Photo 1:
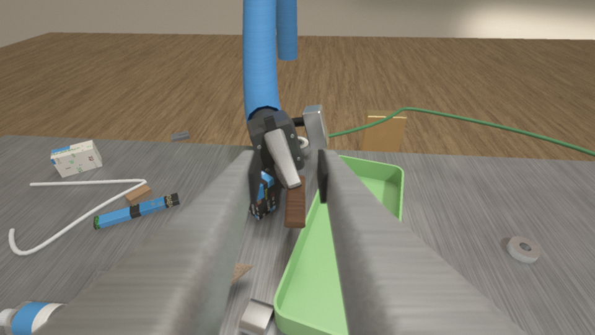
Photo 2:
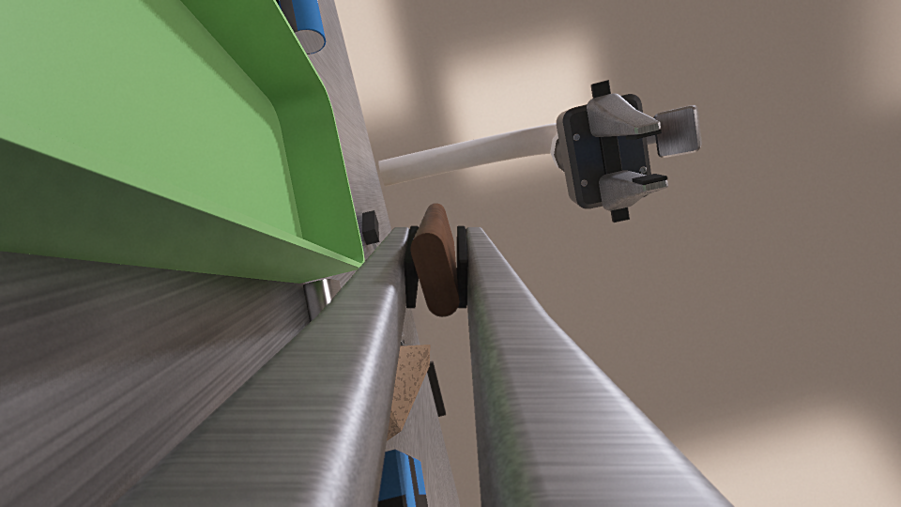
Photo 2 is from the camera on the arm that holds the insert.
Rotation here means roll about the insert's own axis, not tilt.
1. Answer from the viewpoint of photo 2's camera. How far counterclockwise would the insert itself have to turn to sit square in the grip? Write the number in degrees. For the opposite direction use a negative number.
-16
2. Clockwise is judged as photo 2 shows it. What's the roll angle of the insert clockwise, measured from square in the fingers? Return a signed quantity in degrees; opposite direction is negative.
-16
